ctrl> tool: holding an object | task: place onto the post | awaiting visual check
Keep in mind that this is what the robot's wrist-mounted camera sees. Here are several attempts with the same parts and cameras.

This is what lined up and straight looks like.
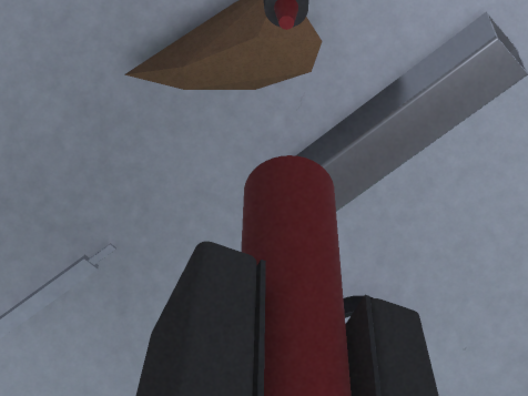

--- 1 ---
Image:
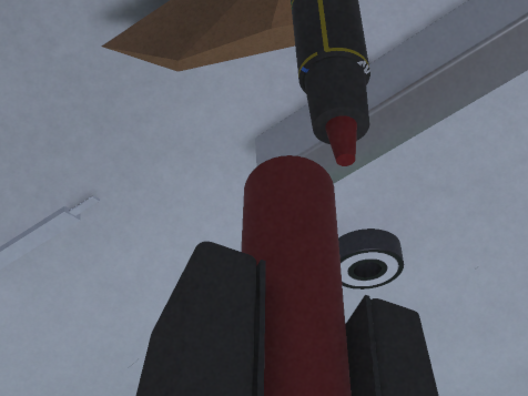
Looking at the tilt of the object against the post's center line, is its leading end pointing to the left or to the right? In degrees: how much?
2 degrees right

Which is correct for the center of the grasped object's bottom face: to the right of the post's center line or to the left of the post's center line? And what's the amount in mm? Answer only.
10 mm left

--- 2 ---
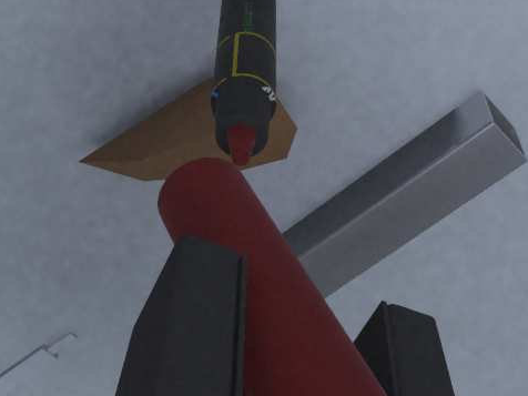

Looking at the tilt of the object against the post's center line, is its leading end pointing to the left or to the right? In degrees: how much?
20 degrees left

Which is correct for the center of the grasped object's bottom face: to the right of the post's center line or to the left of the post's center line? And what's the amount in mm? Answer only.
6 mm left

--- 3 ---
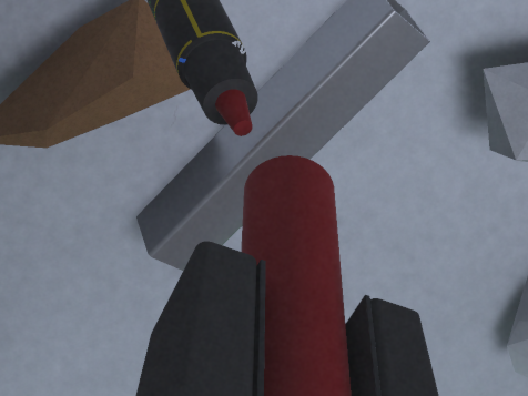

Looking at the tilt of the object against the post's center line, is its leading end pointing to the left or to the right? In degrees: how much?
15 degrees right

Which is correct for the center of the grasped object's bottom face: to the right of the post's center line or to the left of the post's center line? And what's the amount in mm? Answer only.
2 mm right

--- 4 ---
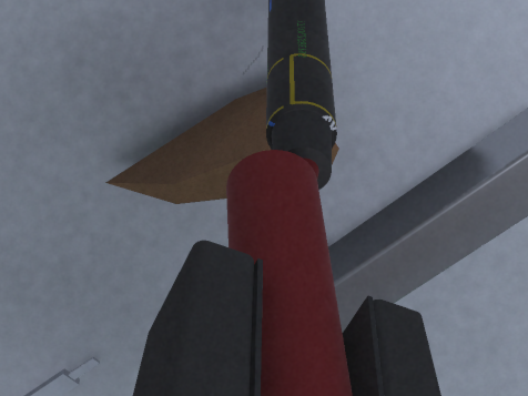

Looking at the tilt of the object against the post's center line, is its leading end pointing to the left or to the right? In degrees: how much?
4 degrees left

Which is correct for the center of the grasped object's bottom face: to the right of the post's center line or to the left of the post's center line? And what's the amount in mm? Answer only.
5 mm left

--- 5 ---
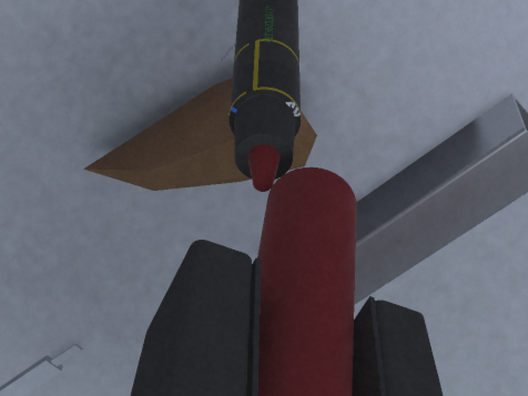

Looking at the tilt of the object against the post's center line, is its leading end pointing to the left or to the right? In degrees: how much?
4 degrees right

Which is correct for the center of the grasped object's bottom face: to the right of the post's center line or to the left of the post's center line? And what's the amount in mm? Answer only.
8 mm right

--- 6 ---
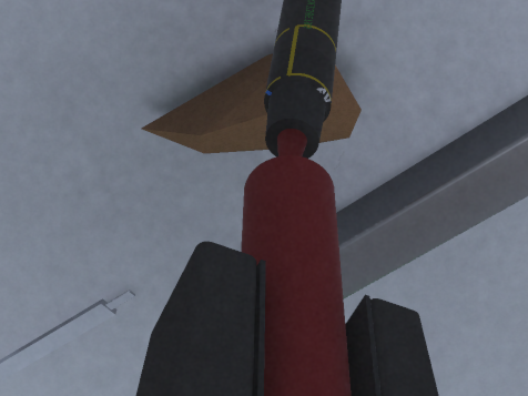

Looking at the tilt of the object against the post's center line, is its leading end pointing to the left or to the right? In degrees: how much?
5 degrees left

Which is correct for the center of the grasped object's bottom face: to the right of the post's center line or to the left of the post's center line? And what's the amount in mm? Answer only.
1 mm right

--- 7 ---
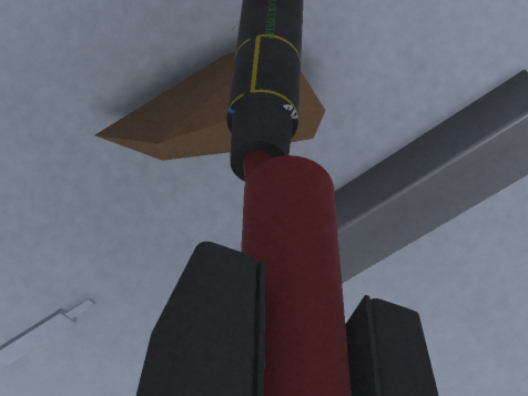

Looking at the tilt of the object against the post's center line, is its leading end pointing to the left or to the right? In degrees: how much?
2 degrees left

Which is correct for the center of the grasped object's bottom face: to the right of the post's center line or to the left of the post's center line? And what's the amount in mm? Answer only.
5 mm right
